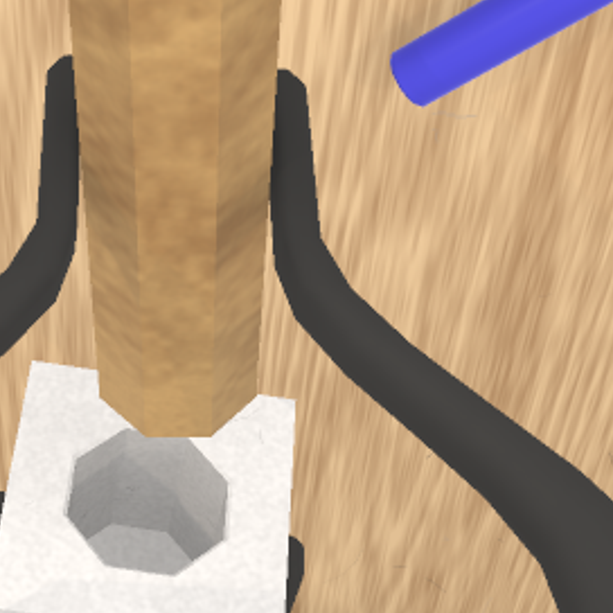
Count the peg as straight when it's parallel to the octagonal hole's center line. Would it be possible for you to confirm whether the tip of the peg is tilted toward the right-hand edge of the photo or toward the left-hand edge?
It is tilted toward the right-hand edge.
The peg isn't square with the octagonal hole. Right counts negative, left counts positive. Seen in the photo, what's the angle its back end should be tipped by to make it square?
-6°
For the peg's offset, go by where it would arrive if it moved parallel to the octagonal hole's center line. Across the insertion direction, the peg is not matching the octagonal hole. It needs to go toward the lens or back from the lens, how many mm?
Toward the lens, 2.9 mm.
